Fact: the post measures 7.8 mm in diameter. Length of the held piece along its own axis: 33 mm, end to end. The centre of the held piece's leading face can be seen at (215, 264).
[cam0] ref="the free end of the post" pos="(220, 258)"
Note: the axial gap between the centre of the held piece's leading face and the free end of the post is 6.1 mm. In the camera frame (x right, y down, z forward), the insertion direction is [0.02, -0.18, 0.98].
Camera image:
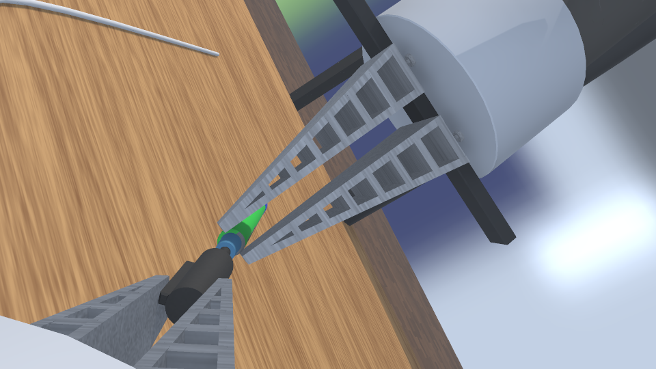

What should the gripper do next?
It's lined up and straight, so push it straight on.
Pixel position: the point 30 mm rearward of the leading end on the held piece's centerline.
(190, 303)
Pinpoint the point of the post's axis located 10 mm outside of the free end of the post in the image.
(213, 268)
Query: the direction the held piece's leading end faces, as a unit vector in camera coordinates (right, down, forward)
[0.02, -0.18, 0.98]
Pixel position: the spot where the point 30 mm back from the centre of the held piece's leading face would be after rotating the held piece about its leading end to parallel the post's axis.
(190, 303)
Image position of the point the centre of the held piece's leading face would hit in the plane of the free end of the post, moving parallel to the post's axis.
(220, 258)
